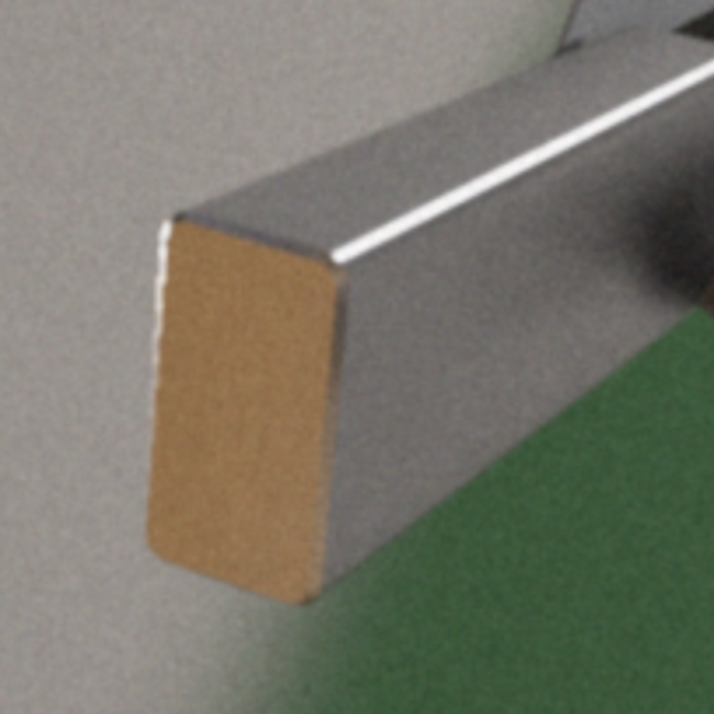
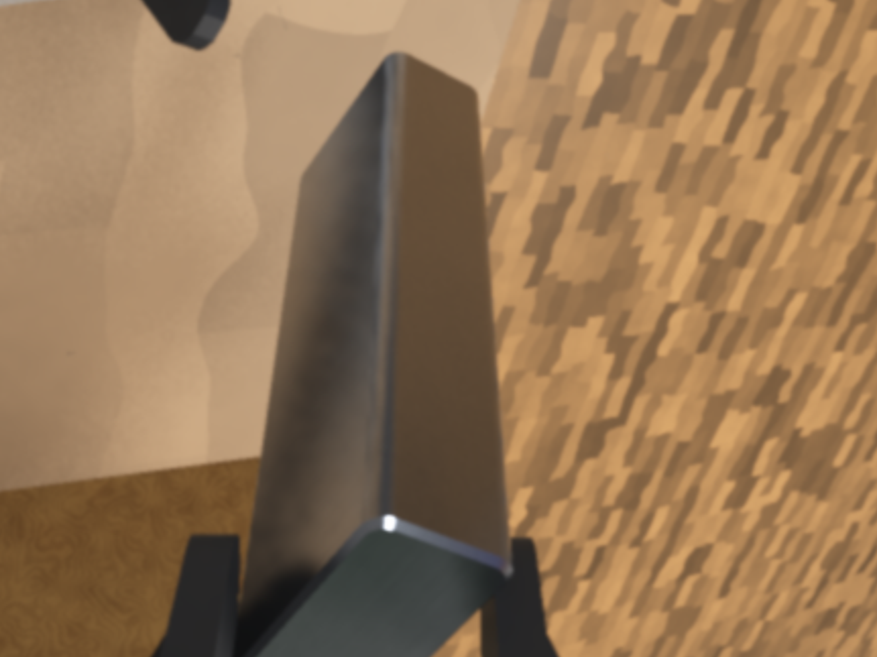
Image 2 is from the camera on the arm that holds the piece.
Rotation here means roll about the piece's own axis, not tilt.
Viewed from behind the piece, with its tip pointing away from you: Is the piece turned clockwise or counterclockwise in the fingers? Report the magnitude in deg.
28 deg clockwise

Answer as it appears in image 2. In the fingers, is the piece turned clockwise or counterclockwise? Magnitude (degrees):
28 deg clockwise

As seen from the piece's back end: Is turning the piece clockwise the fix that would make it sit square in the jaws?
no
